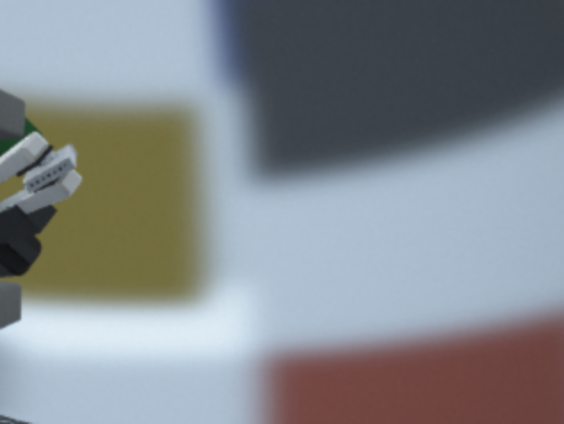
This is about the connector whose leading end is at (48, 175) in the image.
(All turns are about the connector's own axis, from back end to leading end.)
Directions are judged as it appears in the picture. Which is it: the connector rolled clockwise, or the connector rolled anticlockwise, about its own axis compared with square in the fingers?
clockwise
